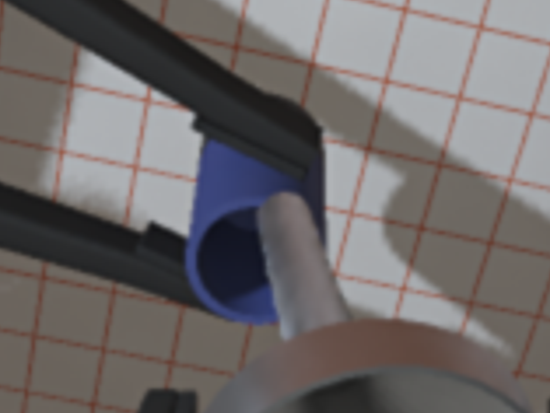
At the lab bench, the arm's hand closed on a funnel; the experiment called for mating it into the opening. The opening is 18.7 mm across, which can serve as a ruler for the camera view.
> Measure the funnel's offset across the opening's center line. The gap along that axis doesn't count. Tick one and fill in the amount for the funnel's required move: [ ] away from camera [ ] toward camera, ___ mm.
Away from camera, 11 mm
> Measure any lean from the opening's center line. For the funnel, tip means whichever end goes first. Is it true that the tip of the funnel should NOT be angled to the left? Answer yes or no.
yes
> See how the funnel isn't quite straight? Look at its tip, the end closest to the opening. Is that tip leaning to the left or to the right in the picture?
Left
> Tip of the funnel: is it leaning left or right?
Left.
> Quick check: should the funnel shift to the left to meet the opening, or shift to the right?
It should shift to the left.
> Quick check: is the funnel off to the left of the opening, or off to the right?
It's off to the right.
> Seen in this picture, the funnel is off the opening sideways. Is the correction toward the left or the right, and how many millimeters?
Toward the left, 4 mm
